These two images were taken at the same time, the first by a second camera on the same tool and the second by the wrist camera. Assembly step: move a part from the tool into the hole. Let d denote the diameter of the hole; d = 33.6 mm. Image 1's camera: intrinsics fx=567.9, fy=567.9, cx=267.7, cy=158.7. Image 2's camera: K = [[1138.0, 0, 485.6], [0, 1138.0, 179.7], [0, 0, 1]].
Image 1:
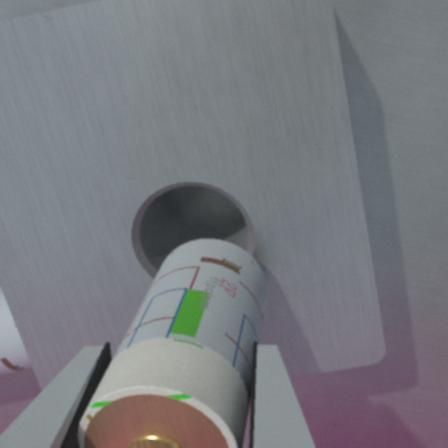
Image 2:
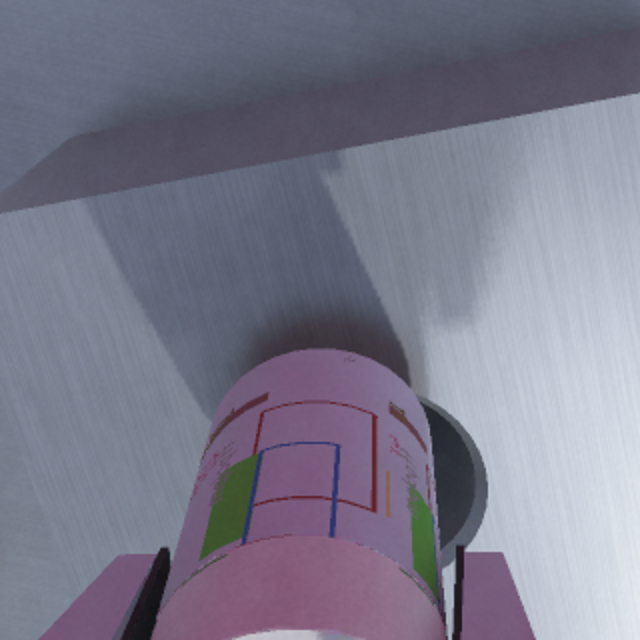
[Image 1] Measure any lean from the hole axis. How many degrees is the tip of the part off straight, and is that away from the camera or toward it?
2°, toward the camera
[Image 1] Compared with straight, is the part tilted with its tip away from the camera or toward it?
It's tilted with its tip toward the camera.
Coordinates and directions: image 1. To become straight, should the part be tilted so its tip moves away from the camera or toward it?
It should be tilted so its tip moves away from the camera.
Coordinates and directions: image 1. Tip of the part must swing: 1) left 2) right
1
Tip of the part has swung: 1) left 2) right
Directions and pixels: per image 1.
2
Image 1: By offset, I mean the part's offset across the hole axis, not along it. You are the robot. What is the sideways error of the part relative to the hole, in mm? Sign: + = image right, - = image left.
+8.9 mm
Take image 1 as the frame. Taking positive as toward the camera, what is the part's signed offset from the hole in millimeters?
-10.5 mm
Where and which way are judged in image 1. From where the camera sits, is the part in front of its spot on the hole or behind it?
behind
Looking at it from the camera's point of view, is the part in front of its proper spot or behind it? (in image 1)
behind
